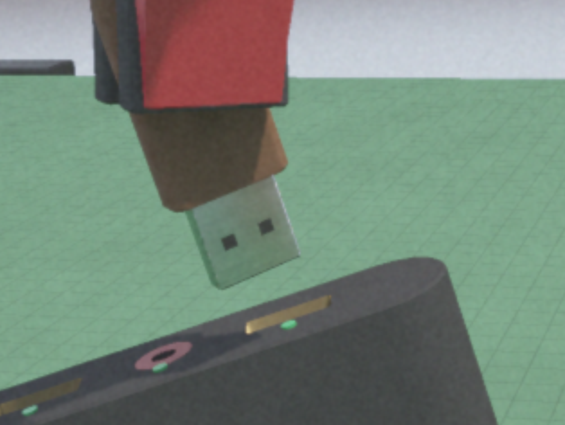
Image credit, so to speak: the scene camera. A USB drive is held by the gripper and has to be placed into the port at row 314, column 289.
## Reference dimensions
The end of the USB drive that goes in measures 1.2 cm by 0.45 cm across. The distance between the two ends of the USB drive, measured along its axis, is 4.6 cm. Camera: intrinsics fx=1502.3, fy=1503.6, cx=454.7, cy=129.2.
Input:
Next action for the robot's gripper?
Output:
Twist the USB drive 19° clockwise, as seen from its tail end. Move the USB drive 2.2 mm right and 10.6 mm away from the camera. Then slide it straight in.
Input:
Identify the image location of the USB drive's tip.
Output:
(256, 270)
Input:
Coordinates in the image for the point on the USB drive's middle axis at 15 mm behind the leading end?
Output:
(219, 167)
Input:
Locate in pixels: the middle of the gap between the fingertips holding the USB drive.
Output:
(189, 103)
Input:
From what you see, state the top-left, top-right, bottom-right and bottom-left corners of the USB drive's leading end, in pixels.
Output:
(211, 285), (291, 250), (302, 256), (220, 291)
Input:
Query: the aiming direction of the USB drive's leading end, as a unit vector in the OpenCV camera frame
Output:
[0.29, 0.93, 0.22]
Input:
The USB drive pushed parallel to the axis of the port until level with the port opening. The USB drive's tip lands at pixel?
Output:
(282, 341)
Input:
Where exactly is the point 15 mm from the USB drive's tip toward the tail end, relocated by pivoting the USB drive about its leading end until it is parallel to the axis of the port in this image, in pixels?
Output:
(219, 167)
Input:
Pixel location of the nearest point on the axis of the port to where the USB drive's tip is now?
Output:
(265, 246)
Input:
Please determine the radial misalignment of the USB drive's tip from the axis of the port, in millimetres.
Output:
10.8
